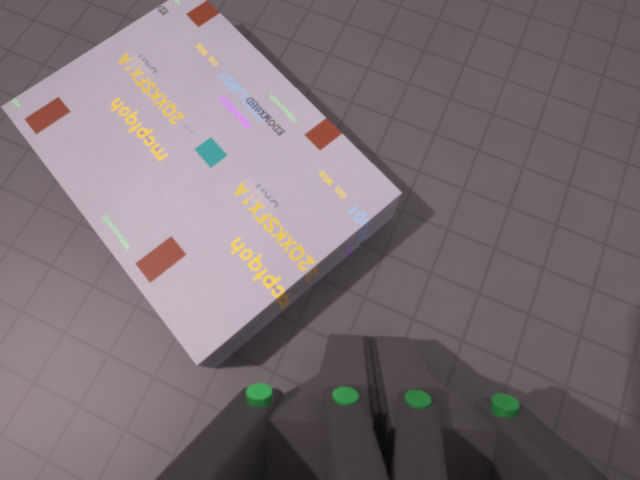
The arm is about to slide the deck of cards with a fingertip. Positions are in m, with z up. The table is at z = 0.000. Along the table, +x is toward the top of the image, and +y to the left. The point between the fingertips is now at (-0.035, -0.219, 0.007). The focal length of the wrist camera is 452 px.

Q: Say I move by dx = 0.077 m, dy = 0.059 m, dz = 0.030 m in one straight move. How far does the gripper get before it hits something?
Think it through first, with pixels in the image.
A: Path of the gripper's tip: (366, 377) to (108, 22)
Height above the table: 0.007 m to 0.037 m
After 0.016 m, a finger hits the deck of cards at (287, 288).
Answer: About 0.016 m

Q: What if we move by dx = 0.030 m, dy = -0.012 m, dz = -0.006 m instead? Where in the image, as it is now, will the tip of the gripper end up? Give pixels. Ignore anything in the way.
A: (406, 263)

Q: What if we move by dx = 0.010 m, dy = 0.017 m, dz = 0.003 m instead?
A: (295, 335)

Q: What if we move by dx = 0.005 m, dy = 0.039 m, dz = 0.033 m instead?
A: (157, 345)
